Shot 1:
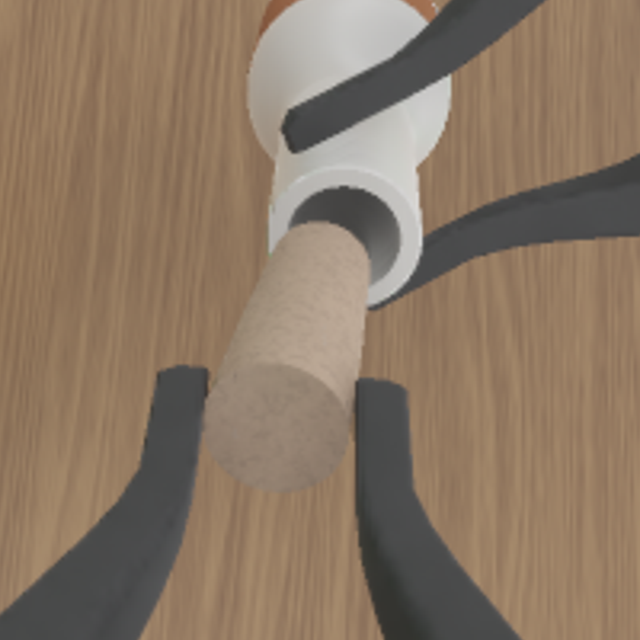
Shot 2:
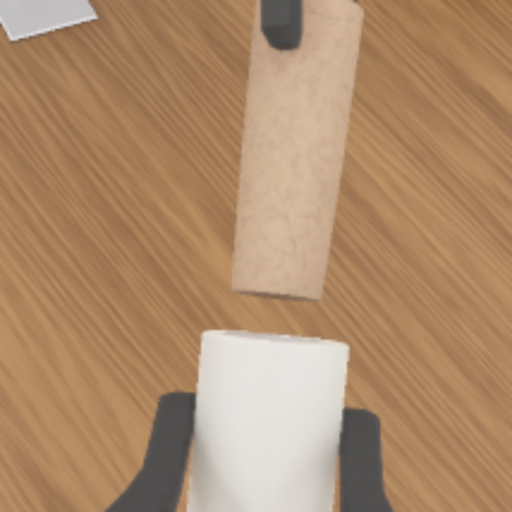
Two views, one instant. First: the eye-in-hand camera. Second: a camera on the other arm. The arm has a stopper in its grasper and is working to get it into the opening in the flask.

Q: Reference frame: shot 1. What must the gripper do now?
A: Tilt the stopper's tail end 4.9 degrees right, pivoting on its tip. Move the stopper 2.7 mm right and 1.7 mm towards the camera. Then push it straight in.
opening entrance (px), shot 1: [343, 240]
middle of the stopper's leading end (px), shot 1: [319, 268]
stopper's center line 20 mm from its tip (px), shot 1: [299, 340]
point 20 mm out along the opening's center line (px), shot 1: [341, 306]
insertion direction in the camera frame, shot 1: [0.11, -0.41, 0.91]
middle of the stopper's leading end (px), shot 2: [275, 296]
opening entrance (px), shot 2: [275, 337]
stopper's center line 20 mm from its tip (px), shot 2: [292, 151]
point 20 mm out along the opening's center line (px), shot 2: [289, 188]
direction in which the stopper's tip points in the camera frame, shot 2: [-0.12, 0.99, 0.00]
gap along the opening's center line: 5.5 mm
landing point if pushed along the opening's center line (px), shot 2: [272, 336]
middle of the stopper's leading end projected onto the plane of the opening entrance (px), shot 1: [321, 251]
